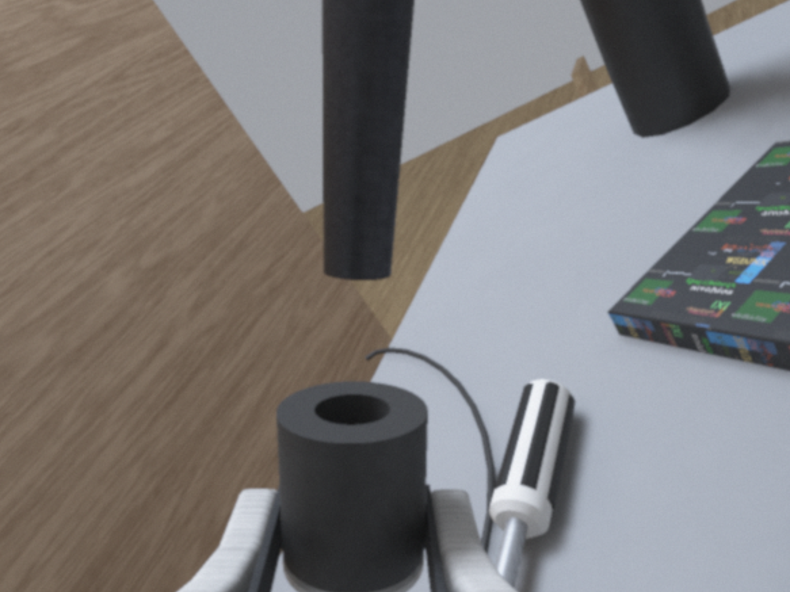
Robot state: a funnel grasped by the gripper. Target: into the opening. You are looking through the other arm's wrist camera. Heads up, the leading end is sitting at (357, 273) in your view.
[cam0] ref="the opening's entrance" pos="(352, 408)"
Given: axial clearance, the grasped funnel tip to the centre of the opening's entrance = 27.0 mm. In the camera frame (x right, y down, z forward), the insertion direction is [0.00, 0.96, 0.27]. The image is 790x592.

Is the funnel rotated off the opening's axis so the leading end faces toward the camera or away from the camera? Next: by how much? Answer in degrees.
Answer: 0.0°
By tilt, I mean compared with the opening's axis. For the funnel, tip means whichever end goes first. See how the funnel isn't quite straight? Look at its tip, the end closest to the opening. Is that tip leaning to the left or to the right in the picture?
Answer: Left
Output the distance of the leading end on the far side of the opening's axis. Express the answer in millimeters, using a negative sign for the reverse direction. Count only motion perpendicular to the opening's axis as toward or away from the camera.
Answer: -17.6
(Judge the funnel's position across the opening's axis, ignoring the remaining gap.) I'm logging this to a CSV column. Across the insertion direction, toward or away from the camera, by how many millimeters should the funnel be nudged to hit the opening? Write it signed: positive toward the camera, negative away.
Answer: -17.6
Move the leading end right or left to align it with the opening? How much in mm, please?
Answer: Left, 0.9 mm
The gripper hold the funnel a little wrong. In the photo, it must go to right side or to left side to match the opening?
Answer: Left side
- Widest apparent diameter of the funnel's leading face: 68 px
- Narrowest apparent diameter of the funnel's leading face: 14 px
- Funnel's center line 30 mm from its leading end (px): (367, 26)
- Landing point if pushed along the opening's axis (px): (358, 458)
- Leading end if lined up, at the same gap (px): (350, 250)
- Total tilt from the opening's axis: 2.7°
